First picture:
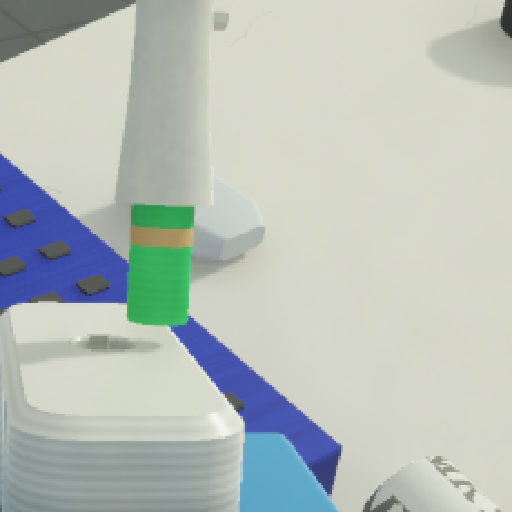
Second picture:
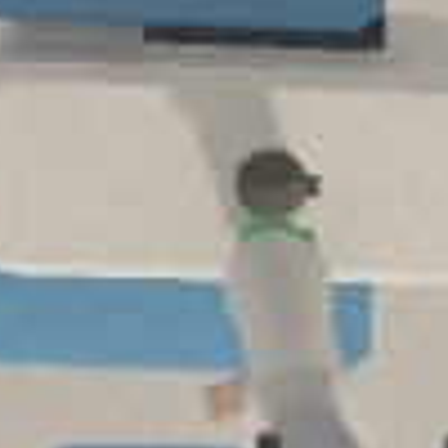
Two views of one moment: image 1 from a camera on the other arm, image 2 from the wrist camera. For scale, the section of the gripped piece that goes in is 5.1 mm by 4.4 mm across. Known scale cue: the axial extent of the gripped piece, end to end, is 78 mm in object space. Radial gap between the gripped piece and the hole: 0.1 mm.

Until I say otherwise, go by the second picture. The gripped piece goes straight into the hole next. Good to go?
Not yet. Roll the gripped piece 21.7° clockwise, as seen from its rear end. Shift the gripped piece 3.8 mm up in the image. Then slide it straight in.
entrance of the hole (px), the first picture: [103, 343]
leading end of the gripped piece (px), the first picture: [156, 321]
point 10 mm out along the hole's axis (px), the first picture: [108, 203]
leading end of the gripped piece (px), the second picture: [270, 249]
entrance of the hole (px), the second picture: [271, 185]
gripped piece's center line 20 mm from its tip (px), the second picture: [290, 347]
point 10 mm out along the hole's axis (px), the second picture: [275, 223]
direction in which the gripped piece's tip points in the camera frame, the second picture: [-0.09, -0.26, 0.96]
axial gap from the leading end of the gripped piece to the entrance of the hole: 1.7 mm
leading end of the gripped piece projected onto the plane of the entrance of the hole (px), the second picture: [269, 243]
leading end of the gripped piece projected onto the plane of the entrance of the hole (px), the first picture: [155, 343]
